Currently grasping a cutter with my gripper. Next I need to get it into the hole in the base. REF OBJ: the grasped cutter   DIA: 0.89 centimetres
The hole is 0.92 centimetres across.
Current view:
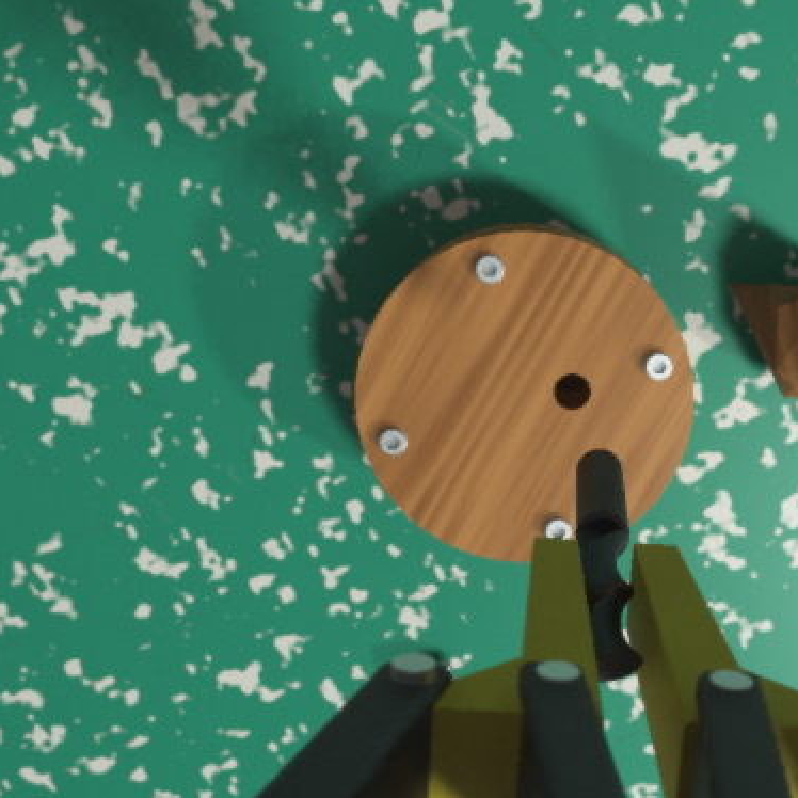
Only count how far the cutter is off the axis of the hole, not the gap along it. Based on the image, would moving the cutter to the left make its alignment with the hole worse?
No
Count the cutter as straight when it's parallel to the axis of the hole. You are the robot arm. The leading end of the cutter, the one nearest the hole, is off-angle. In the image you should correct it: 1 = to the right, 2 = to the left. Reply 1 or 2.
2
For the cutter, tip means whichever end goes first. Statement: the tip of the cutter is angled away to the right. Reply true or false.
true
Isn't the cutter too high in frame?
No
